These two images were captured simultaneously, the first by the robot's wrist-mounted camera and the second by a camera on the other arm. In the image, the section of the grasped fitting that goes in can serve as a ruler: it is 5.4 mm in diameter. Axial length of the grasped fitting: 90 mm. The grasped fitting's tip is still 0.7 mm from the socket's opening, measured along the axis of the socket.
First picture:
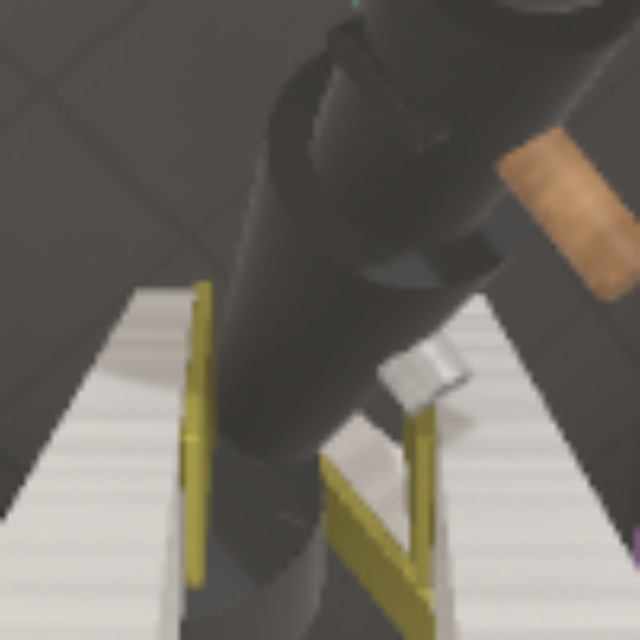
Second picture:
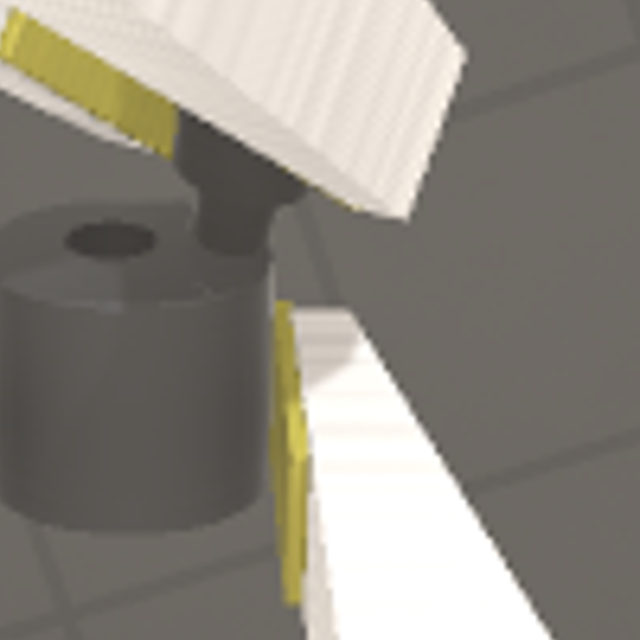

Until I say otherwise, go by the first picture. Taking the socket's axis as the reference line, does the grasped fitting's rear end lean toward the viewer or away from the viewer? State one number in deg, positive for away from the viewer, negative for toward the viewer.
-4
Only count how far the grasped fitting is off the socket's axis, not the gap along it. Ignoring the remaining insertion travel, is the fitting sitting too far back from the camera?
Yes.
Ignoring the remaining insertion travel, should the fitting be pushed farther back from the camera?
No.
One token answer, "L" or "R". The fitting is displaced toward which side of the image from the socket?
R
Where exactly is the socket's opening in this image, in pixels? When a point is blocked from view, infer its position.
(162, 486)
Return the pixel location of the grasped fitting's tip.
(258, 430)
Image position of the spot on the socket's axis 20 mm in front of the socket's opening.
(146, 351)
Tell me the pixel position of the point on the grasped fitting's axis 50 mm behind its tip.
(460, 60)
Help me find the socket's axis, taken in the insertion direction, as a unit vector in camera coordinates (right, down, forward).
[-0.01, 0.50, 0.87]
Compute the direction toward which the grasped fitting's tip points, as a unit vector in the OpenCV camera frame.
[-0.23, 0.44, 0.87]
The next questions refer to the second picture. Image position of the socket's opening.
(111, 240)
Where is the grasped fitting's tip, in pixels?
(230, 235)
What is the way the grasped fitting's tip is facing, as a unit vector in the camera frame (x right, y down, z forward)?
[-0.15, 0.81, 0.57]
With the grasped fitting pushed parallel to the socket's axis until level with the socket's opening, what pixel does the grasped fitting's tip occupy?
(229, 245)
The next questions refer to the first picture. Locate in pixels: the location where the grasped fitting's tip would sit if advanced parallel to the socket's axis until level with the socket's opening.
(259, 434)
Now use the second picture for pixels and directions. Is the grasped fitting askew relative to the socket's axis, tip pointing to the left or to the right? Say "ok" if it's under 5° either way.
Left
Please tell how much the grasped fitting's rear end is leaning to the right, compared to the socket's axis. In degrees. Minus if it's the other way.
9
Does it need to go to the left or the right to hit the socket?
left
